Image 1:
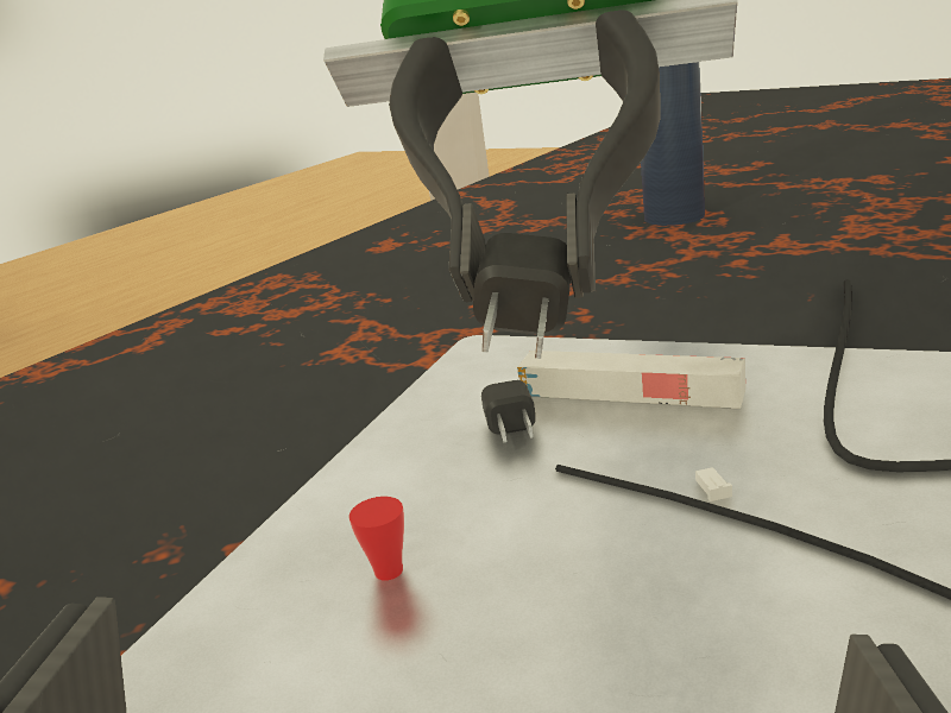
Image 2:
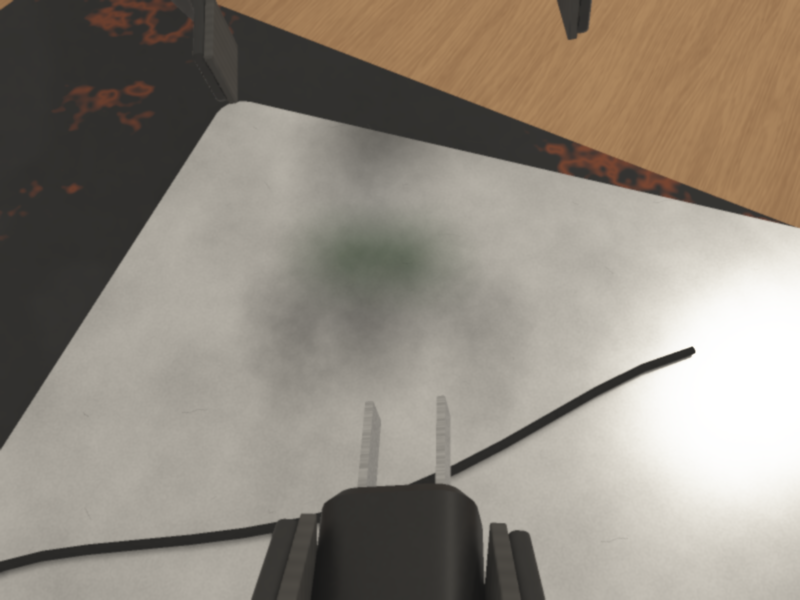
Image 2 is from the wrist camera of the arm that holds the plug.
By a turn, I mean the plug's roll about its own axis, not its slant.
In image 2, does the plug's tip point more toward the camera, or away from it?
away
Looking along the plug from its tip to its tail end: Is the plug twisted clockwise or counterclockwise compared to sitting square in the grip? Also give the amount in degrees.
clockwise, 12°
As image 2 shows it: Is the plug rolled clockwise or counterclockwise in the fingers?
counterclockwise
